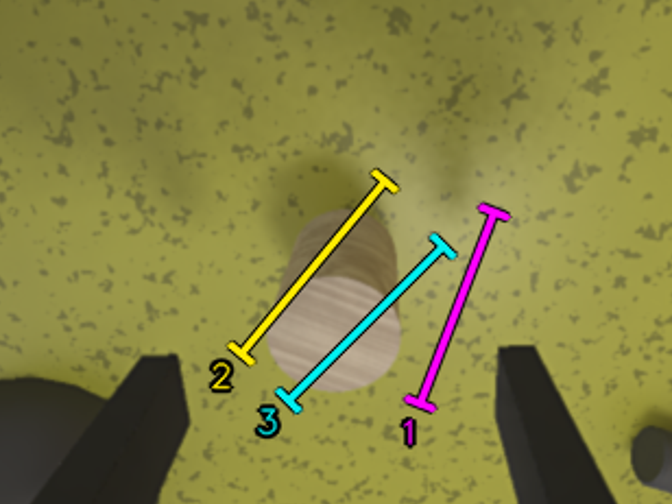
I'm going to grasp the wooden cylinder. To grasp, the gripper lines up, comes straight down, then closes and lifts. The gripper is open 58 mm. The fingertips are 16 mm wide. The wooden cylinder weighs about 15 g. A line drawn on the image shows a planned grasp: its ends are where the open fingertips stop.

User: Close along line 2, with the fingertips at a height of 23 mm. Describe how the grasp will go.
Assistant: It's held firmly, and lifts cleanly.
